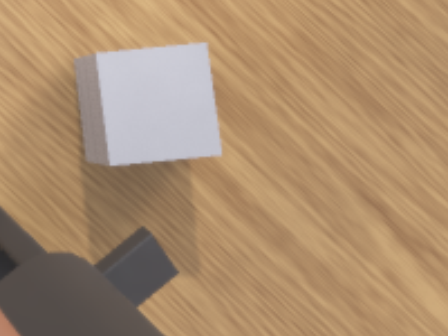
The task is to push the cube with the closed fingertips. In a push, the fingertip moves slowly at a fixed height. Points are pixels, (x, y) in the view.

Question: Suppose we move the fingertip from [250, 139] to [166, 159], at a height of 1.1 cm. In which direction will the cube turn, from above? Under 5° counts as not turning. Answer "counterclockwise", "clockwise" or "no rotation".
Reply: clockwise

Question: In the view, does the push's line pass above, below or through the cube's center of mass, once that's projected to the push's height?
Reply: Below it

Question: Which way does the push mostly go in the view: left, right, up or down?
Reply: left
